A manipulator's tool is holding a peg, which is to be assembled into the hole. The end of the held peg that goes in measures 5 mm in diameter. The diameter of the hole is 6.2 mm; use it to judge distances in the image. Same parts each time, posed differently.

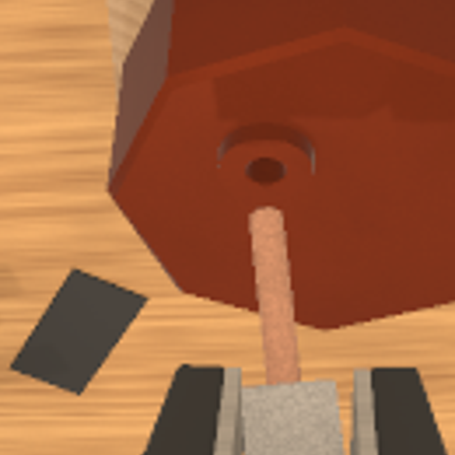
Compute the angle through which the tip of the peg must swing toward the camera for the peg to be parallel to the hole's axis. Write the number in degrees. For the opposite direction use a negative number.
-14
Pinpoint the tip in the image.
(265, 213)

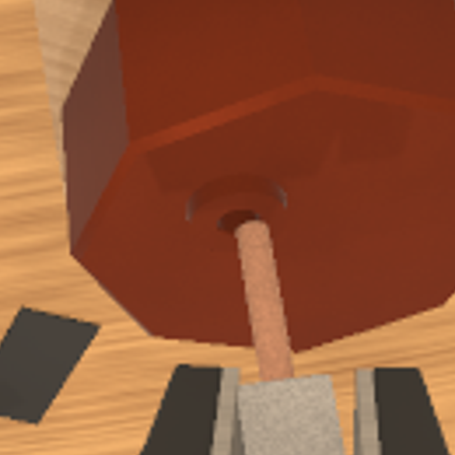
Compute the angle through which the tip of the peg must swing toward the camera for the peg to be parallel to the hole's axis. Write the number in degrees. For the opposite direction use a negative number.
-3
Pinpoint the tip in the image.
(251, 228)

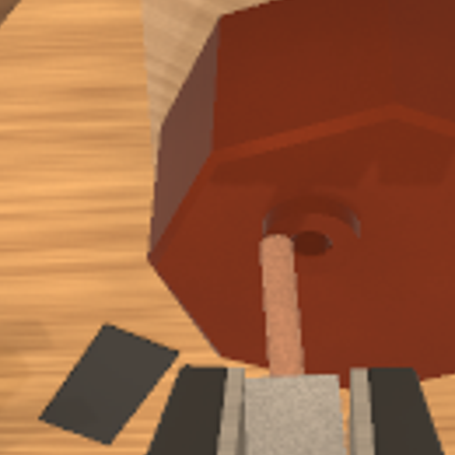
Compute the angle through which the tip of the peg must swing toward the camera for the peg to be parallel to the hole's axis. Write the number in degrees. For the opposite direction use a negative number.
1
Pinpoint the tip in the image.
(276, 243)

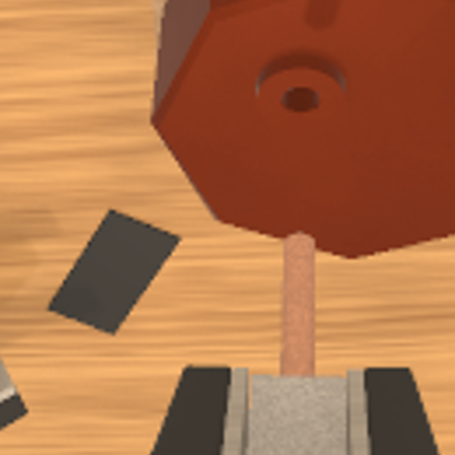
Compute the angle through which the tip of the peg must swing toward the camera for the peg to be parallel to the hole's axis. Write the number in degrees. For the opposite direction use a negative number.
0
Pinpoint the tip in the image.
(299, 241)

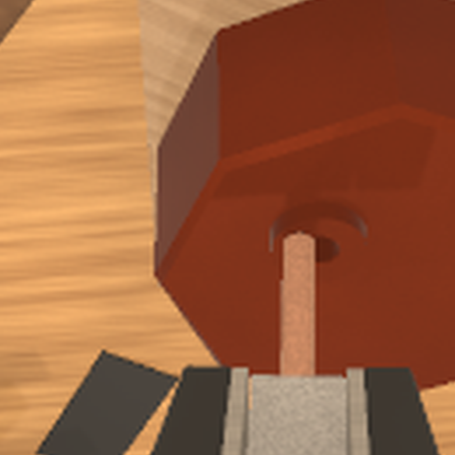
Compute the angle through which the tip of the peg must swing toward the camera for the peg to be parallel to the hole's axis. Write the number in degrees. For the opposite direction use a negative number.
-2
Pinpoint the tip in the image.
(299, 241)

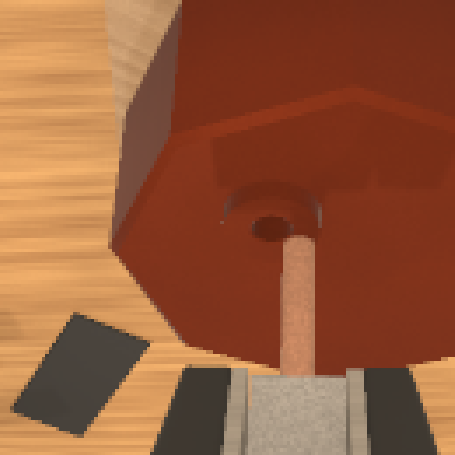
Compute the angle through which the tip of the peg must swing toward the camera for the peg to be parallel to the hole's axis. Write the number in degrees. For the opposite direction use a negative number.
1
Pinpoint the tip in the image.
(299, 243)

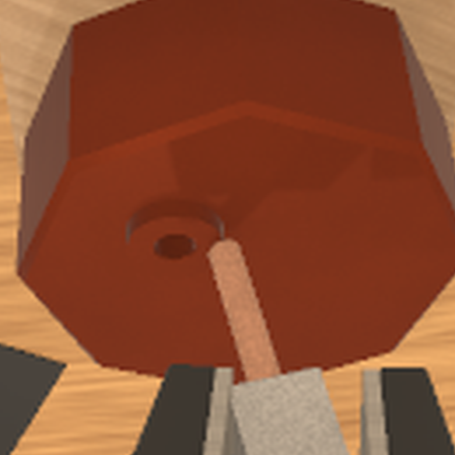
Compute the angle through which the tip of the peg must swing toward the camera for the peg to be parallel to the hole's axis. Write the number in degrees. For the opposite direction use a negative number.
0
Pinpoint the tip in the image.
(223, 248)

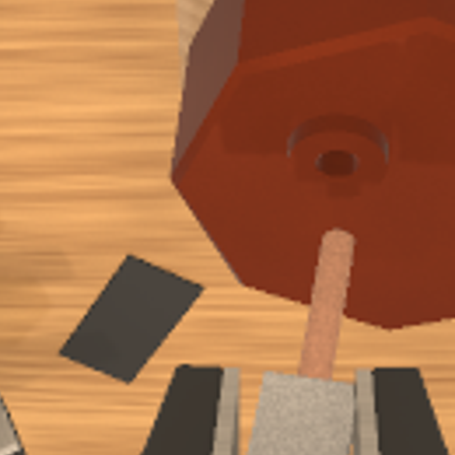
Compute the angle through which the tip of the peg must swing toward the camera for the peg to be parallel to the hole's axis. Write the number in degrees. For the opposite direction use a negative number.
-2
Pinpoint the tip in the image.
(339, 237)
